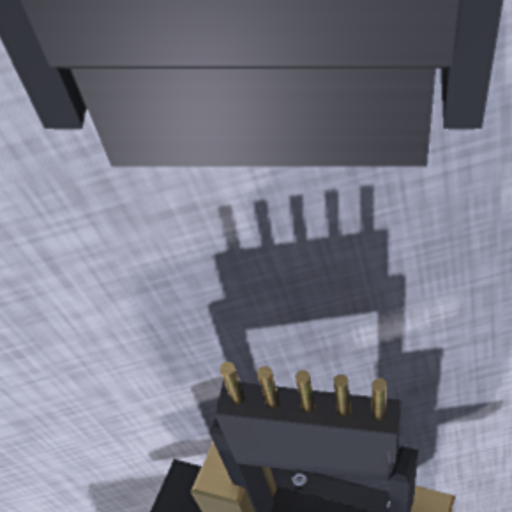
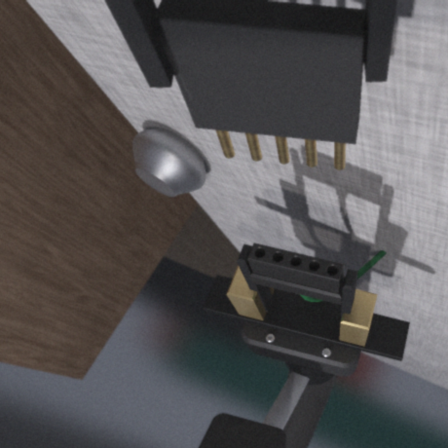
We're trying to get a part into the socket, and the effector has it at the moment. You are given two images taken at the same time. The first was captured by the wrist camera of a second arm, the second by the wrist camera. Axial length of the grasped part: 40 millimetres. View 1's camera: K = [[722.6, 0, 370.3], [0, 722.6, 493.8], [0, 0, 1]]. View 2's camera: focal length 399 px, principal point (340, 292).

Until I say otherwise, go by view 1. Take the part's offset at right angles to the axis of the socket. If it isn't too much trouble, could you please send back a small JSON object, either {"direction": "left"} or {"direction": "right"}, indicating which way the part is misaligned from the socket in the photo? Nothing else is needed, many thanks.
{"direction": "left"}

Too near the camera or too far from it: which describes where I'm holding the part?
Too far from it.
